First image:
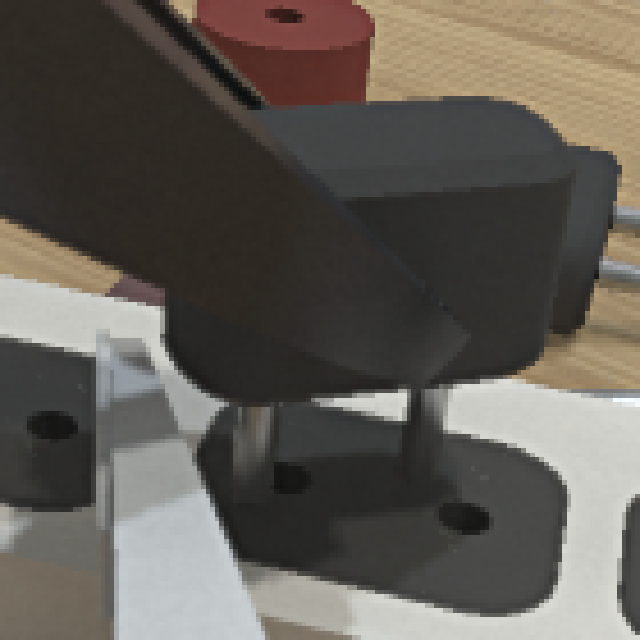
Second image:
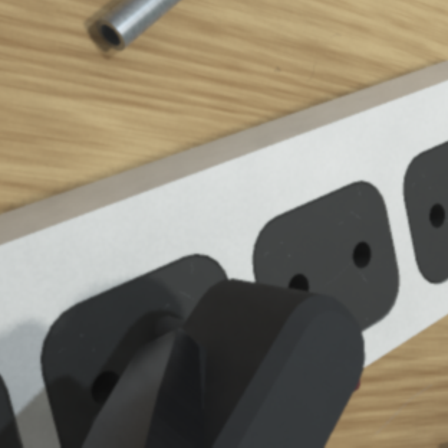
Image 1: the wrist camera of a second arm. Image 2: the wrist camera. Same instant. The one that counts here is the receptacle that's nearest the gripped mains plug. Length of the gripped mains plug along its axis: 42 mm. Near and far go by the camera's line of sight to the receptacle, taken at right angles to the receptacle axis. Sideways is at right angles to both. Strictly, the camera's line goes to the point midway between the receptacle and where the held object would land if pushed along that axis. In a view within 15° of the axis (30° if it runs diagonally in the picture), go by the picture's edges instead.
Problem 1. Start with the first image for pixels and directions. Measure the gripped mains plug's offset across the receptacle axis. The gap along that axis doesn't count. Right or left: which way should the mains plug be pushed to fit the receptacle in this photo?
It should be pushed to the right.
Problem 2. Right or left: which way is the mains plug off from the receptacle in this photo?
It's off to the left.
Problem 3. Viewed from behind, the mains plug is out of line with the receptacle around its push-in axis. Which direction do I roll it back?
Clockwise
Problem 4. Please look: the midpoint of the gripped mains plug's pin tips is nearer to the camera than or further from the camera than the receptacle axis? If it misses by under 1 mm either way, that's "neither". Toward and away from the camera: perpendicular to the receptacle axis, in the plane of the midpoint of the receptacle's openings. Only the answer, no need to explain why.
neither
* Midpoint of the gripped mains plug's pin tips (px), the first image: (334, 487)
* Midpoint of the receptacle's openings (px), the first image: (374, 497)
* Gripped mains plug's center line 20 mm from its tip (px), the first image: (356, 323)
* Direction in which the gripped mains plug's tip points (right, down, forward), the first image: [-0.06, 0.91, 0.40]
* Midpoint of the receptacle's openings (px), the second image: (152, 364)
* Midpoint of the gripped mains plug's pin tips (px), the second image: (132, 374)
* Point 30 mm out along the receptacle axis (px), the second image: (260, 400)
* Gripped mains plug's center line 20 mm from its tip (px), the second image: (200, 399)
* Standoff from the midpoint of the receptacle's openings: 0 mm
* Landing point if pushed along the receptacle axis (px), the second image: (132, 374)
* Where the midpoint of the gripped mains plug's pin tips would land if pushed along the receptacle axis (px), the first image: (333, 488)
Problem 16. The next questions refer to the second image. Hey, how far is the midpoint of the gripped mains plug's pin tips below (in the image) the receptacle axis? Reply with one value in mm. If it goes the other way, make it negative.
3
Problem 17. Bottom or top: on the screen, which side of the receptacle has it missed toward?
bottom
